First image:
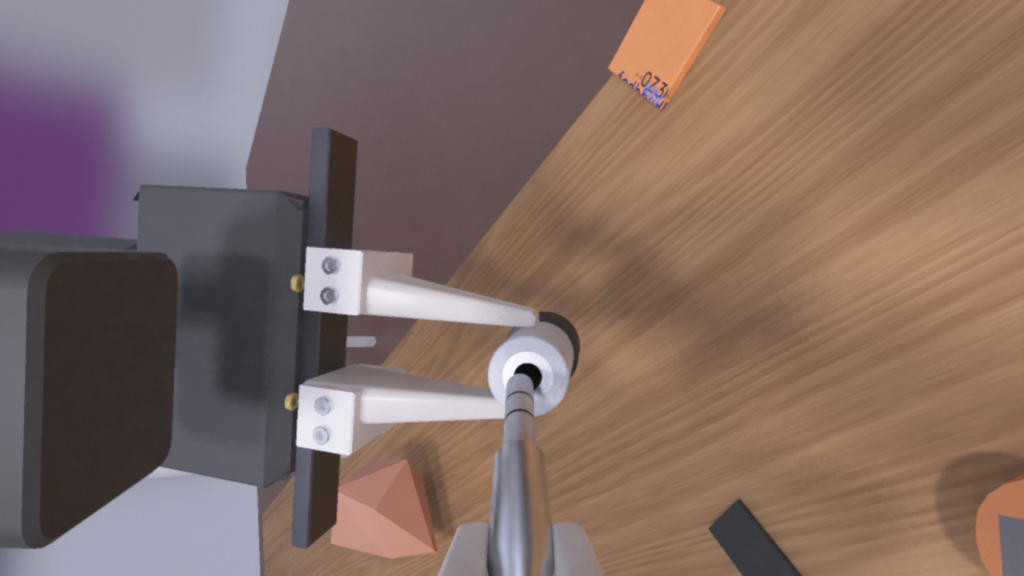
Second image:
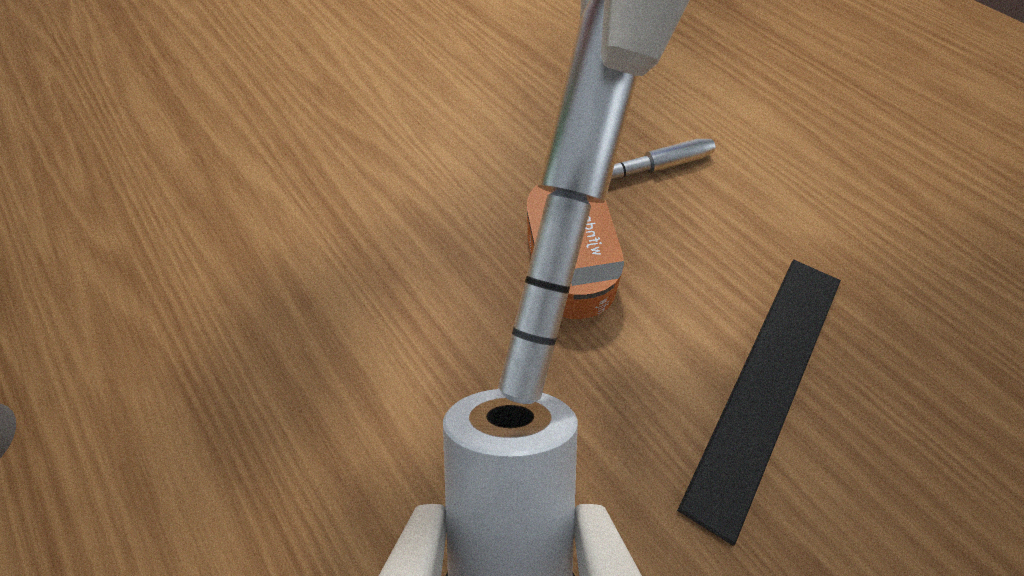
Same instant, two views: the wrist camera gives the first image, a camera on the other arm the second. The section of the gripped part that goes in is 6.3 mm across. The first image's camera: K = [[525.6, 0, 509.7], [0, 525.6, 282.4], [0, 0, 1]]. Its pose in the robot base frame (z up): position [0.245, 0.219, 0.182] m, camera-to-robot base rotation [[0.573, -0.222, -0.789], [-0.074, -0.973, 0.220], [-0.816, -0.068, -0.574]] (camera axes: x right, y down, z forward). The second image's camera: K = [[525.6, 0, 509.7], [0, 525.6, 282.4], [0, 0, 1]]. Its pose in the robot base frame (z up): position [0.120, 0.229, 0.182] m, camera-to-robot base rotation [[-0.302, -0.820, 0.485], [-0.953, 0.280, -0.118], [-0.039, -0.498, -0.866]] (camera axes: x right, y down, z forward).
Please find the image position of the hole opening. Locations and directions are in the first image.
(527, 376)
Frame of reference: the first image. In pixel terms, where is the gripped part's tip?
(519, 384)
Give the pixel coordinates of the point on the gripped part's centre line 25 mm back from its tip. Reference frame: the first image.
(519, 446)
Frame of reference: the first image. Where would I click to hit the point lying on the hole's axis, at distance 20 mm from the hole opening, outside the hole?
(515, 397)
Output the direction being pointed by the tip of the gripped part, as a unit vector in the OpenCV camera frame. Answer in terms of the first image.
[0.01, -0.29, 0.96]
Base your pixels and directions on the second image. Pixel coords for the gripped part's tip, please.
(517, 398)
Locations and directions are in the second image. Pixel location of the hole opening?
(510, 416)
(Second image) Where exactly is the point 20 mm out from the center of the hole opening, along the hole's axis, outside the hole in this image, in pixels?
(510, 285)
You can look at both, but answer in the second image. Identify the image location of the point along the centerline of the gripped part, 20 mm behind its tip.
(552, 263)
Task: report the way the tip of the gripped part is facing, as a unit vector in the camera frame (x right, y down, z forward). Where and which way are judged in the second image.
[-0.25, 0.97, 0.08]
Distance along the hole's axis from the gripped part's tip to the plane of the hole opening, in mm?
4 mm
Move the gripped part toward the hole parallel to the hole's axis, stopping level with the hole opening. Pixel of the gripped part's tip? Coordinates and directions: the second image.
(517, 421)
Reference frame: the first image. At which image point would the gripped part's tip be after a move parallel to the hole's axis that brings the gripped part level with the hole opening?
(521, 380)
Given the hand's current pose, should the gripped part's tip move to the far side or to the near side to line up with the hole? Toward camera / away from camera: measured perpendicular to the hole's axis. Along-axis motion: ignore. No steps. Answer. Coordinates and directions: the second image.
Far side
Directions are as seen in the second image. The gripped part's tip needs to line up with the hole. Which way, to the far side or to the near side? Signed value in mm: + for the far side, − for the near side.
1
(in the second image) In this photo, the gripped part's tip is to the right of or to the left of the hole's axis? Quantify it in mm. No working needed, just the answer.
1 mm right
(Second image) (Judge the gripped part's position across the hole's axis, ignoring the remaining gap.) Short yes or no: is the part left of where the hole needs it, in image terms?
No
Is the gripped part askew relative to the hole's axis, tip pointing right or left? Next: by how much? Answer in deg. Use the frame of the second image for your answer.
14° left
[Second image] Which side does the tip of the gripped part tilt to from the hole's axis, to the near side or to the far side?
Near side
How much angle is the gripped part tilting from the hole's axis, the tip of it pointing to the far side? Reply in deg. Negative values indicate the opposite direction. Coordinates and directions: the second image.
-9
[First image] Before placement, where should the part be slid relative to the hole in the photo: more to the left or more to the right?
It should be slid more to the right.
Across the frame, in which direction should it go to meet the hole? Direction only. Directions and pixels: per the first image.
right
